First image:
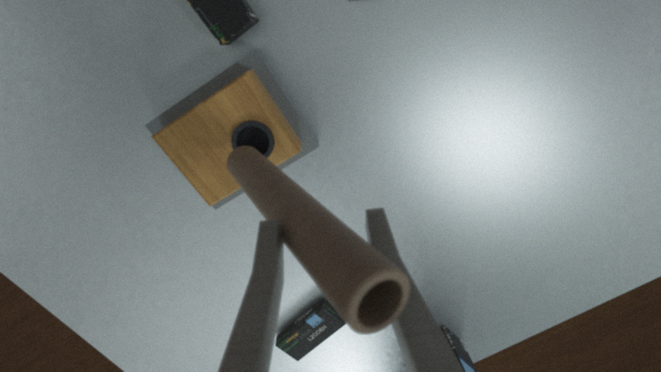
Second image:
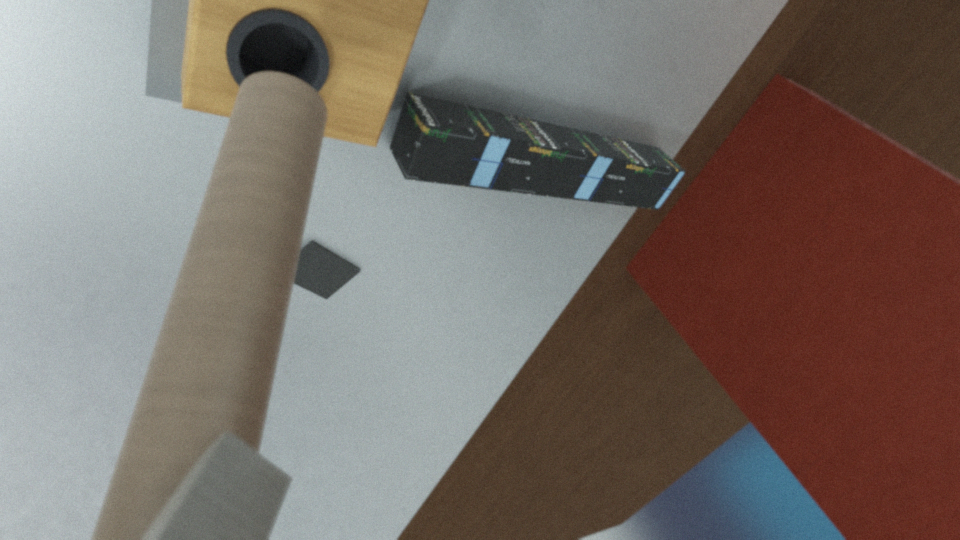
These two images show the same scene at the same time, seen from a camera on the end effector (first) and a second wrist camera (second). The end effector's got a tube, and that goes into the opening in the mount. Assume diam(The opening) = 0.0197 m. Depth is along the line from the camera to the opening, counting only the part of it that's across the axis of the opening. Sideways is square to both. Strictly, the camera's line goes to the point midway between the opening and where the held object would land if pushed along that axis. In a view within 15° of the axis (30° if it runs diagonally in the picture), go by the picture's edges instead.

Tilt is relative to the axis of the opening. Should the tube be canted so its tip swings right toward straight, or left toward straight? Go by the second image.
Left
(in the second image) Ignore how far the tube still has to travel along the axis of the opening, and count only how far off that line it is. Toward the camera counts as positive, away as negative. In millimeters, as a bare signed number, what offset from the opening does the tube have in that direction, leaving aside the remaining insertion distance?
2.9
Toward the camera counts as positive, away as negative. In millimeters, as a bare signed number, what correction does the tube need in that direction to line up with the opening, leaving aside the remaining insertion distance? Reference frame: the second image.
-2.9
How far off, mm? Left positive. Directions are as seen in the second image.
2.0 mm
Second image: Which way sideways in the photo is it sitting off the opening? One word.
left
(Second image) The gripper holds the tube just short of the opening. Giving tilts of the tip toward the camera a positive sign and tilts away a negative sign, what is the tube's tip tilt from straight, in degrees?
+14°
